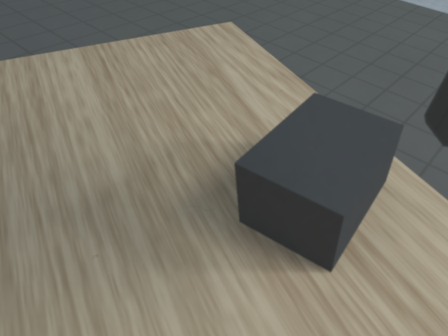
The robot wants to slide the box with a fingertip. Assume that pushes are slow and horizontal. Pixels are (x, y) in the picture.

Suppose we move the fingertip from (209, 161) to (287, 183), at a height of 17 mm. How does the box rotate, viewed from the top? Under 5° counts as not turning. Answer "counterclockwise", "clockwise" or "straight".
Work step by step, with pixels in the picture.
In the picture, it goes mostly right.
The center of mass is at (321, 173).
The push's line passes below the center of mass.
Pushing right, below the center of mass, turns it counterclockwise.
Answer: counterclockwise
